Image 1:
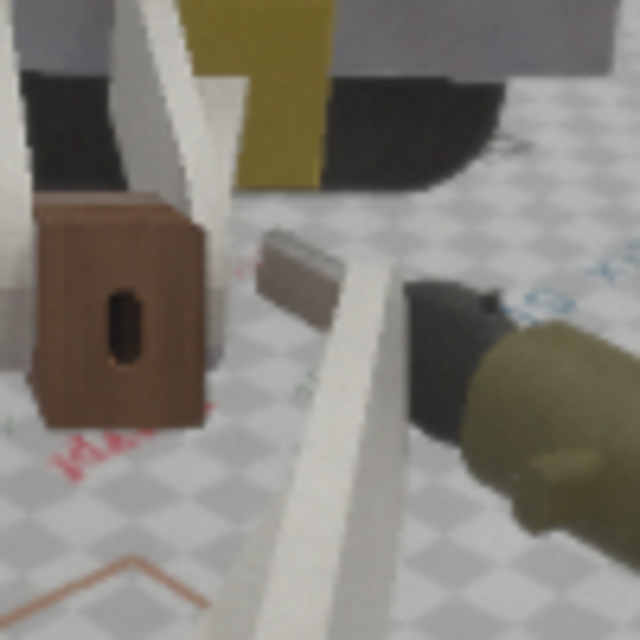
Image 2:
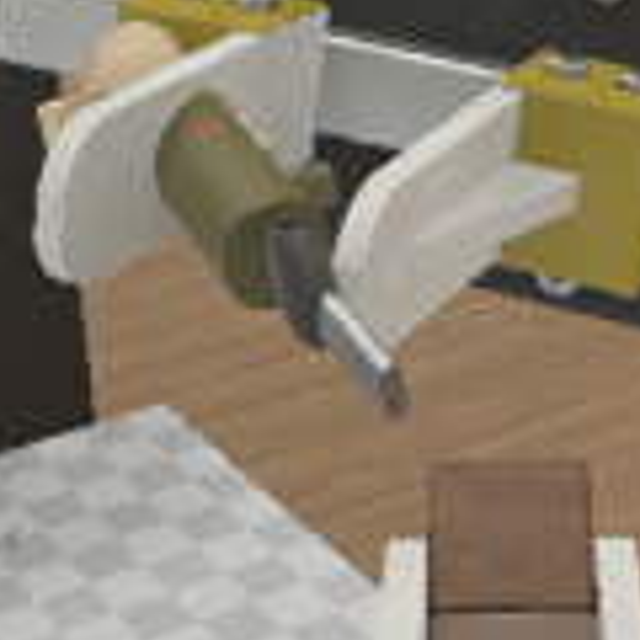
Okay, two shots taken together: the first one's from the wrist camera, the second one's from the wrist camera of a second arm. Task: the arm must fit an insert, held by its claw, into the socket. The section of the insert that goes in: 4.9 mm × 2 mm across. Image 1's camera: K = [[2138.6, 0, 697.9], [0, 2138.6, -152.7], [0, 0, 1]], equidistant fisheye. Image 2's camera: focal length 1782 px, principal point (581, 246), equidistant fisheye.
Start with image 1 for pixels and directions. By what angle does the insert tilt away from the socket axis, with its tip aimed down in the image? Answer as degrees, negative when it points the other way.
-14
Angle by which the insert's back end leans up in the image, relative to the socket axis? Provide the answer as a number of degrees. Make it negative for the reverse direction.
-14
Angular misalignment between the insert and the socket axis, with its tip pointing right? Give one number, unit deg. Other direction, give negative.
-26
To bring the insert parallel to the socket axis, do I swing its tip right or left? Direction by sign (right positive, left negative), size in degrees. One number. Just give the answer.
26
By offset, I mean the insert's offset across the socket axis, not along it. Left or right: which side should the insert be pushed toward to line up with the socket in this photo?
left
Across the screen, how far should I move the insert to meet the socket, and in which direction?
9 mm to the left
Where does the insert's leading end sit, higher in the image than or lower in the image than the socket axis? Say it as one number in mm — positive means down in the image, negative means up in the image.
-5
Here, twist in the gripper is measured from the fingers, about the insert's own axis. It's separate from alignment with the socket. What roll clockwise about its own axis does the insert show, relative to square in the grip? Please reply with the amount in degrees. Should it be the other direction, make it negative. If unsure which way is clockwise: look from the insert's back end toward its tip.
13
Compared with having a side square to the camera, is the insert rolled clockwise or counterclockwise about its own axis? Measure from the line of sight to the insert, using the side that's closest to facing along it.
Counterclockwise
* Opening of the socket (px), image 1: (124, 328)
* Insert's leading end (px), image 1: (269, 262)
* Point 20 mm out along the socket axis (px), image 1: (165, 380)
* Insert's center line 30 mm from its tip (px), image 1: (600, 443)
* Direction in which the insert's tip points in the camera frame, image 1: [-0.73, -0.20, 0.65]
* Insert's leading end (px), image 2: (393, 392)
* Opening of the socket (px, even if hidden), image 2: (510, 520)
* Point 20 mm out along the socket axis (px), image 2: (507, 322)
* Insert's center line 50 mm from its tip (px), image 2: (185, 142)
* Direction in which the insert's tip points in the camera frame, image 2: [0.49, 0.42, -0.77]
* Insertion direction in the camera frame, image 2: [0.04, 0.69, -0.72]
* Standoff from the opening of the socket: 8 mm
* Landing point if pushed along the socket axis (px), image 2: (389, 475)
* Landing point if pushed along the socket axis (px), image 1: (248, 248)
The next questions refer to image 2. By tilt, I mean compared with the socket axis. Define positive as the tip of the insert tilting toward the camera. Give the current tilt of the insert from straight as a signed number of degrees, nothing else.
17
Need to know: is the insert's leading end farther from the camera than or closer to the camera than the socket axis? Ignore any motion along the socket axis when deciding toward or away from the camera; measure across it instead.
Closer
